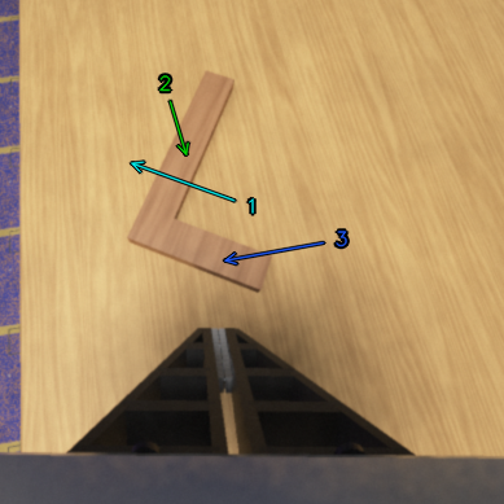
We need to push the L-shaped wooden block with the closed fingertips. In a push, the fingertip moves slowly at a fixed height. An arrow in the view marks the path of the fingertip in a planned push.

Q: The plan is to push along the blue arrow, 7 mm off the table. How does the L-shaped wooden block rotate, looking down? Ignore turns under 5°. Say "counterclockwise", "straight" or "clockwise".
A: clockwise
